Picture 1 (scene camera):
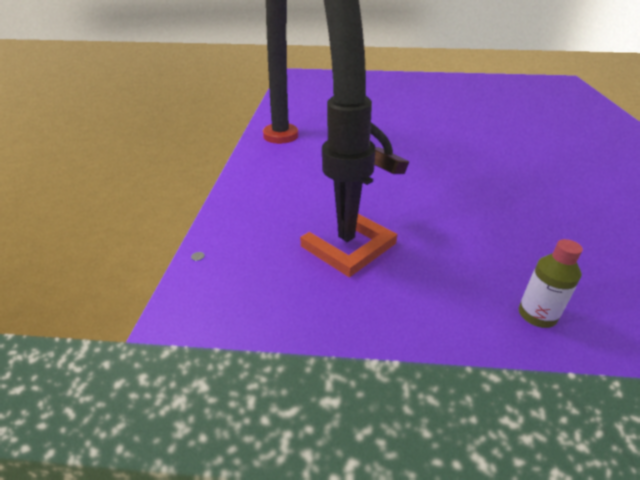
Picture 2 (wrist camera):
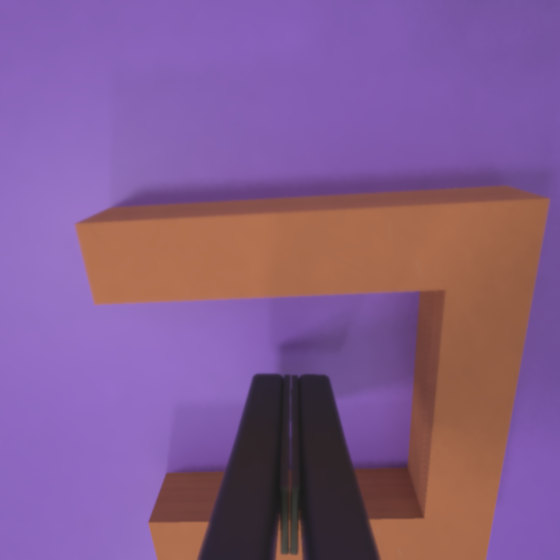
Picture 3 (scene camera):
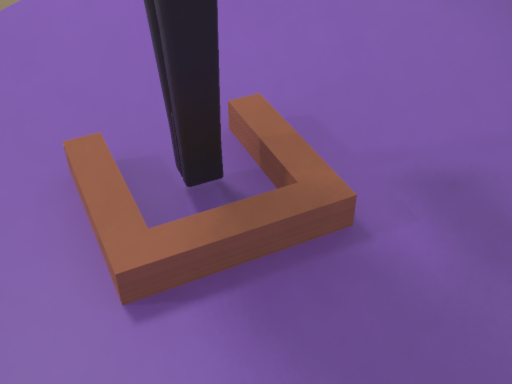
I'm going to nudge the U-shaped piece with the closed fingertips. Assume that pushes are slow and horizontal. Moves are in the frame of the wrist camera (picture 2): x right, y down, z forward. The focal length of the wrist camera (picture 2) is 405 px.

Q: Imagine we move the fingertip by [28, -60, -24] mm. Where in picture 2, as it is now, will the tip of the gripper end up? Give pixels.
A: [408, 187]

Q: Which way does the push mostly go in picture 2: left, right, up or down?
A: up

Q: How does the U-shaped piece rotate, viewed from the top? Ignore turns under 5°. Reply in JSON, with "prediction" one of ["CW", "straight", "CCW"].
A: {"prediction": "CW"}

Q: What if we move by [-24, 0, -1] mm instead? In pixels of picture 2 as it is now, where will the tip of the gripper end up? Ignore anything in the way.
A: [212, 403]
